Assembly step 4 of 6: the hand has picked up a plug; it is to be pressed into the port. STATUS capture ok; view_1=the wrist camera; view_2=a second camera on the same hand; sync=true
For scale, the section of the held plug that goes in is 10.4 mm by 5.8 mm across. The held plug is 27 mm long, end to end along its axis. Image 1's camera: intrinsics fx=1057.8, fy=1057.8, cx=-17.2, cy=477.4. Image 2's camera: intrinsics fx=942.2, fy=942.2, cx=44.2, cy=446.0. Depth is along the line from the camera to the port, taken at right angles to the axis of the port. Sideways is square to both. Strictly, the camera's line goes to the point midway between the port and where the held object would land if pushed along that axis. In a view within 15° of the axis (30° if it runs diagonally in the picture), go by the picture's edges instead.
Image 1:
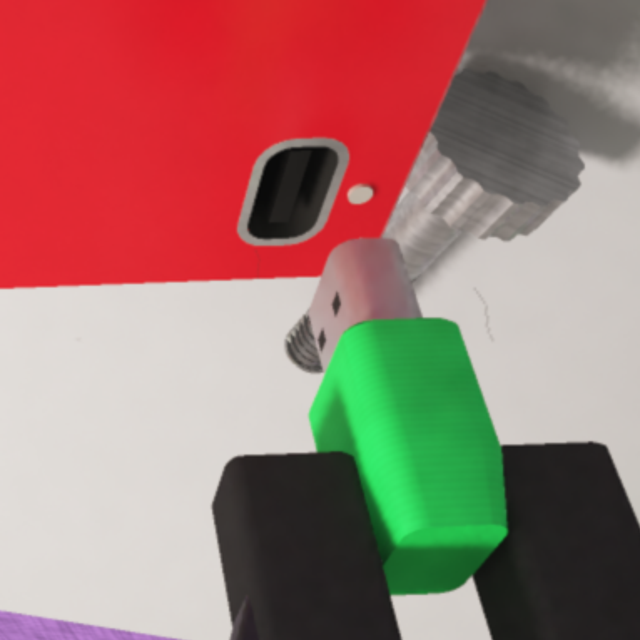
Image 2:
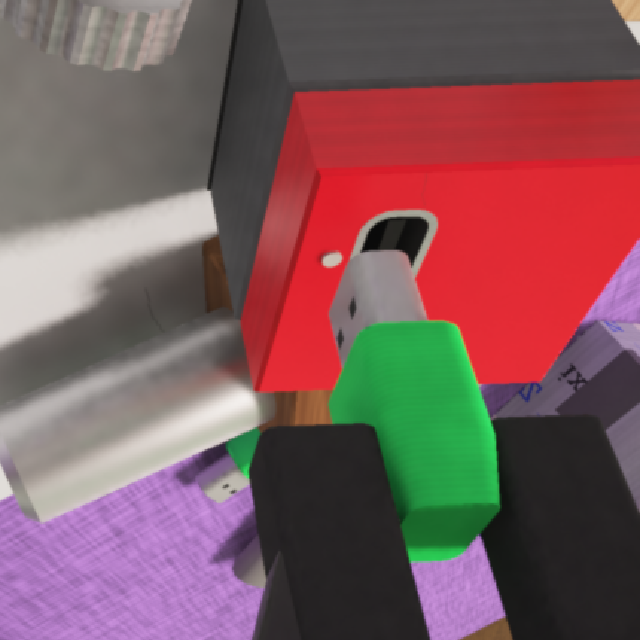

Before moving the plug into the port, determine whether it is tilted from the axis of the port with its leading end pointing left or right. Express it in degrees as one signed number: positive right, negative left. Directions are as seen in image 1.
-1

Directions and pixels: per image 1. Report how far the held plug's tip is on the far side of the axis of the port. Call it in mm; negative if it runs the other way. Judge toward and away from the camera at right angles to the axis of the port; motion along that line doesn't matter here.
4.7

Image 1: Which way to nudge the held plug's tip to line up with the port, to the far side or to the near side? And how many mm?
near side, 4.7 mm

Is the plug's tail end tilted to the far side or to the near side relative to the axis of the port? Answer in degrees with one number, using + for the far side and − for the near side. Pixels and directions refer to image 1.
-2

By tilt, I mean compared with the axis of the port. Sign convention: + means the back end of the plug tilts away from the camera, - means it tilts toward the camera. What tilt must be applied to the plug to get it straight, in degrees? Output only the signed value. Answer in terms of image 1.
+2
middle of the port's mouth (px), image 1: (291, 194)
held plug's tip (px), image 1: (352, 280)
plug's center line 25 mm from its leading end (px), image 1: (427, 538)
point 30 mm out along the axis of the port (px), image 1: (367, 500)
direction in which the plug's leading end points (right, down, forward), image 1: [-0.04, -0.85, 0.53]
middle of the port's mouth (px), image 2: (388, 255)
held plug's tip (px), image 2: (366, 286)
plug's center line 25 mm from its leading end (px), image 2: (430, 513)
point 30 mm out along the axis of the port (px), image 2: (469, 504)
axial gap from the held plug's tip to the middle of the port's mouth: 7.0 mm
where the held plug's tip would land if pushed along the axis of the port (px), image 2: (351, 234)
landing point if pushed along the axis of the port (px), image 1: (335, 218)
